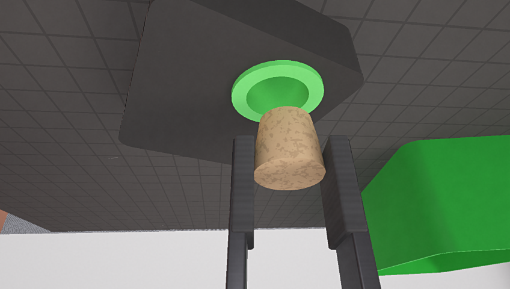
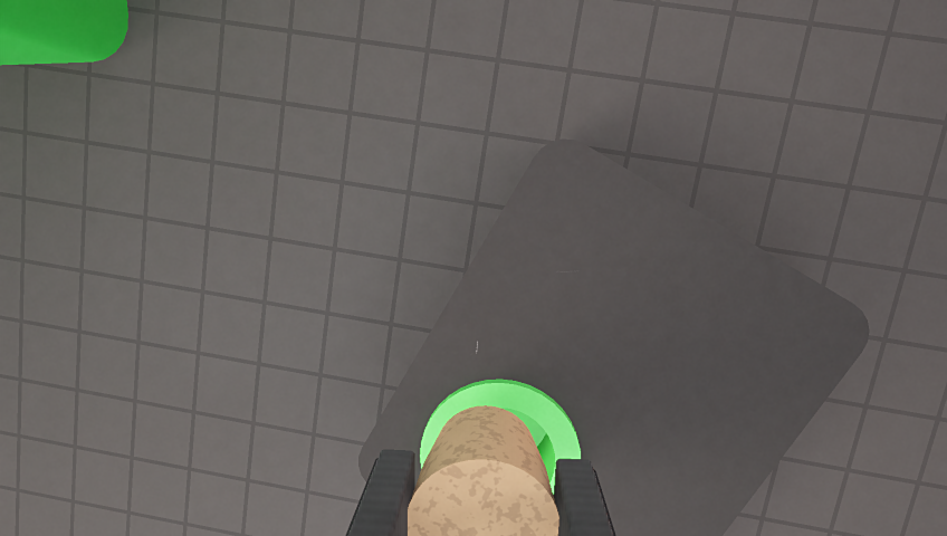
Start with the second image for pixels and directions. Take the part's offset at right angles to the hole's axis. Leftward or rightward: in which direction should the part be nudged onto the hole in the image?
Rightward
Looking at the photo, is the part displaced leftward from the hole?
Yes
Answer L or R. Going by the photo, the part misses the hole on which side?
L
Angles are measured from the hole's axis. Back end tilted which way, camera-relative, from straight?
Away from the camera.
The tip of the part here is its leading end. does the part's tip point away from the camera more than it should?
no
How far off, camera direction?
6 mm too close to the camera.
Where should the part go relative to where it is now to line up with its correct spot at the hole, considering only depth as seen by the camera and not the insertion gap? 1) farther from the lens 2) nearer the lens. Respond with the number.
1
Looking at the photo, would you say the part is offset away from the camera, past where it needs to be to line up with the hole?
No
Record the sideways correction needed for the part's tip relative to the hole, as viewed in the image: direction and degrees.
Right, 3°
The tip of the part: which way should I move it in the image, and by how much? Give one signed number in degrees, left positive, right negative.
-3°
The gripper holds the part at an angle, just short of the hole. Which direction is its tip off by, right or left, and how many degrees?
Left, 3 degrees
